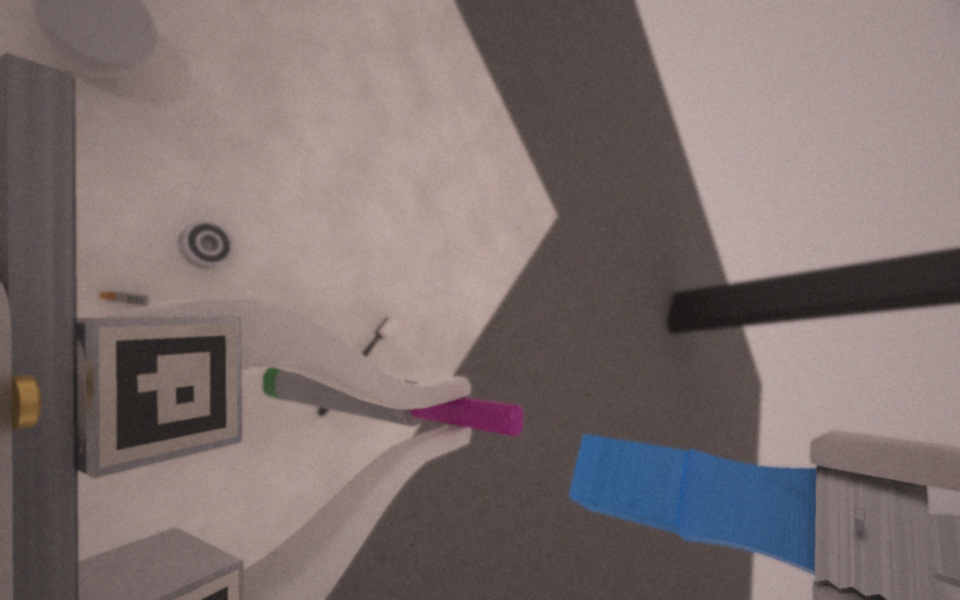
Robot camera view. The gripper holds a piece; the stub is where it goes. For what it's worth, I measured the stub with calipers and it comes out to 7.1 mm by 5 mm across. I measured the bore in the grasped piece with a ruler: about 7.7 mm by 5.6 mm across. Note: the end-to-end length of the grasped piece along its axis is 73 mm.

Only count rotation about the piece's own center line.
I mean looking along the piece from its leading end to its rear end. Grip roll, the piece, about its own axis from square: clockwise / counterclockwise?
counterclockwise

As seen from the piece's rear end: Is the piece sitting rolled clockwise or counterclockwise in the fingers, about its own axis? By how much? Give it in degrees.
clockwise, 28.2°

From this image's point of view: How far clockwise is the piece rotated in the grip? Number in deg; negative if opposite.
28.2

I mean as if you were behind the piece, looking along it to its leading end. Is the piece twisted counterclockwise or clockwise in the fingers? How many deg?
clockwise, 28.2°

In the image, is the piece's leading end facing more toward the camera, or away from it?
away
